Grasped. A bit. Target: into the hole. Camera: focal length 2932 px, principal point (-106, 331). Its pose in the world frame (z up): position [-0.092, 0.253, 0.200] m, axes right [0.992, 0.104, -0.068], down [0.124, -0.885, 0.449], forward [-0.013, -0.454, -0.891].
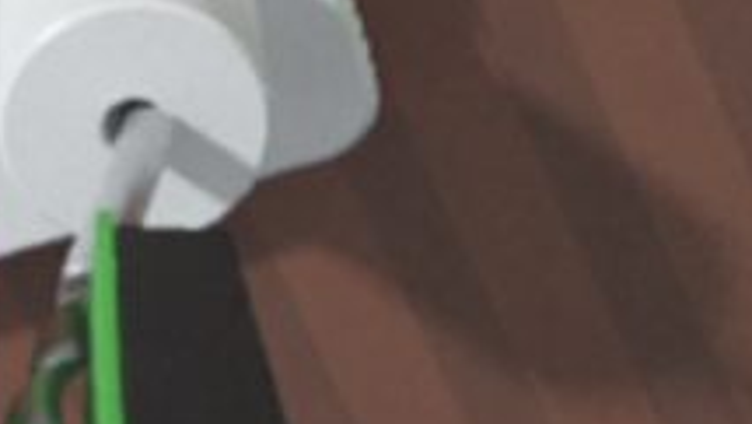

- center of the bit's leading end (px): (149, 130)
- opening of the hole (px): (134, 128)
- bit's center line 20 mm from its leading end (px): (100, 258)
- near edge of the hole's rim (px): (132, 101)
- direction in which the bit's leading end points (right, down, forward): [0.22, -0.43, 0.88]
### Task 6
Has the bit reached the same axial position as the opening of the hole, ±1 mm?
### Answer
yes
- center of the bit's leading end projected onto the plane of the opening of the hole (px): (149, 128)
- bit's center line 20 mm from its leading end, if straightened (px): (161, 286)
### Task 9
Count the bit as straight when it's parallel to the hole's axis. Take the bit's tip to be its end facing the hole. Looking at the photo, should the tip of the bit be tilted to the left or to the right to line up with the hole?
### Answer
To the left.
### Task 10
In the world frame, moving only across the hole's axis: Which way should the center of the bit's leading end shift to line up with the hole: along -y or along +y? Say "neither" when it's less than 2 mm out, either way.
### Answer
neither
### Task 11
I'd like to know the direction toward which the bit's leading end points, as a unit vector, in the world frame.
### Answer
[0.15, 0.01, -0.99]
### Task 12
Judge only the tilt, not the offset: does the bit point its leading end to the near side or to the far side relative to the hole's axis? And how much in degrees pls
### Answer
6° to the far side
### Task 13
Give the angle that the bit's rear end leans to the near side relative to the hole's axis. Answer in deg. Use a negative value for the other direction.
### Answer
6
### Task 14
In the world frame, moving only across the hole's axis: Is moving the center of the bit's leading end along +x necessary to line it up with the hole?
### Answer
no
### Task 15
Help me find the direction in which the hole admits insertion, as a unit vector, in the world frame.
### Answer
[-0.03, 0.07, -1.00]
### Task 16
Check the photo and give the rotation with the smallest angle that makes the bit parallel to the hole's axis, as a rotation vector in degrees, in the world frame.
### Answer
[4, 11, 1]
